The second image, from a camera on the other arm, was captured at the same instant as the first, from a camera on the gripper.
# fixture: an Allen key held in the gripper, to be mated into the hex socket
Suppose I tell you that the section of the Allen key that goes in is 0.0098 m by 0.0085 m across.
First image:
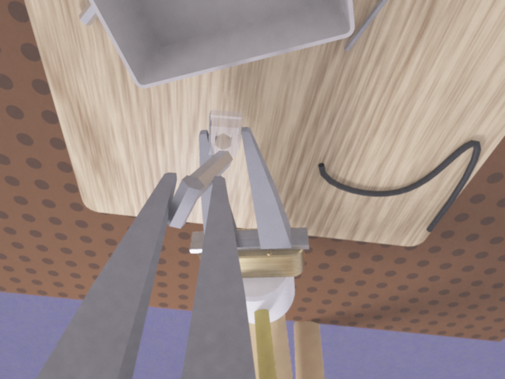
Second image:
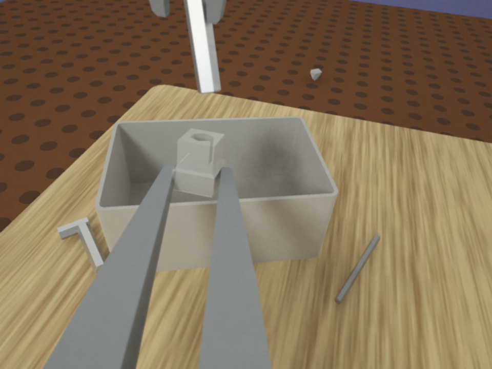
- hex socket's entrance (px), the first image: (223, 141)
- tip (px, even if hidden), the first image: (224, 158)
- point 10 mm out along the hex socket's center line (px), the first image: (221, 148)
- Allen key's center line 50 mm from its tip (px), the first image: (184, 195)
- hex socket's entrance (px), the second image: (202, 137)
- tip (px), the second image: (209, 92)
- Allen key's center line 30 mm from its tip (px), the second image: (198, 13)
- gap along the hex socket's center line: 20.2 mm
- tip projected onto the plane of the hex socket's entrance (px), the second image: (206, 138)
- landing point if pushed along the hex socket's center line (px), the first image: (227, 142)

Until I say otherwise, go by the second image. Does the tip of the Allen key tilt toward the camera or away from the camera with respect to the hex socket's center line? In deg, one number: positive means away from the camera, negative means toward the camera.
-10.0

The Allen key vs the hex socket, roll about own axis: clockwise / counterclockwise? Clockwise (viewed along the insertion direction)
clockwise

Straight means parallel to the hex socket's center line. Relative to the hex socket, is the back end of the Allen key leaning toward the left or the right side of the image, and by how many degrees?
Toward the left side, 12.2 degrees

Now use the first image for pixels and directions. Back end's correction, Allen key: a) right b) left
a

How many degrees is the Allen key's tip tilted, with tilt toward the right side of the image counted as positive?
15.1°
